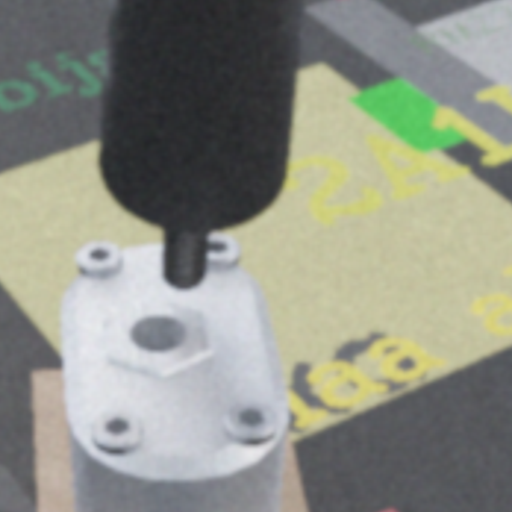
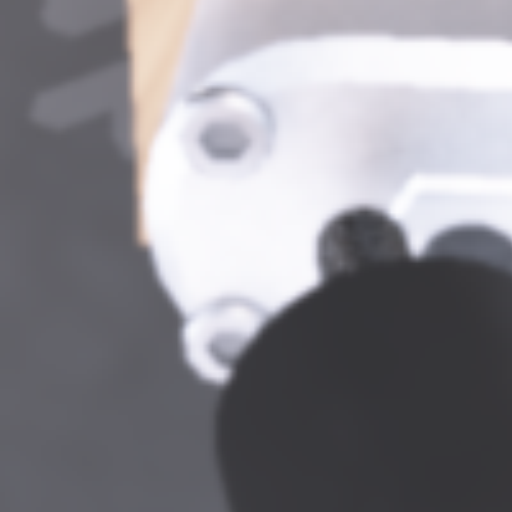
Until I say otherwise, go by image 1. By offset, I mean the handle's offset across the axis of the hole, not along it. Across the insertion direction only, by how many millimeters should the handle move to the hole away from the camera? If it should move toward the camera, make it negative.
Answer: -7.2 mm
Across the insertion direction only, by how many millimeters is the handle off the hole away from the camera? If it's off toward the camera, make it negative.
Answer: +7.2 mm
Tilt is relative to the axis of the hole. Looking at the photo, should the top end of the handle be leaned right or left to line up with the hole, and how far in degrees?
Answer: Left, 3°
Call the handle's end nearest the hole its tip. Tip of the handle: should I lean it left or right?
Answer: Right.
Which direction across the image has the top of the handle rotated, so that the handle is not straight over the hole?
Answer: Right
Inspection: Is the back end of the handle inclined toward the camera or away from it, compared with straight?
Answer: The back end is inclined 12° toward the camera.
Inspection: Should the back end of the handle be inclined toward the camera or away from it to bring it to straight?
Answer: The back end should be inclined 12° away from the camera.
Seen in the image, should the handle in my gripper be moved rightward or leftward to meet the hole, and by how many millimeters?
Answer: Leftward, 3.0 mm
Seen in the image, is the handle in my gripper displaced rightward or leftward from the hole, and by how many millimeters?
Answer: Rightward, 3.0 mm
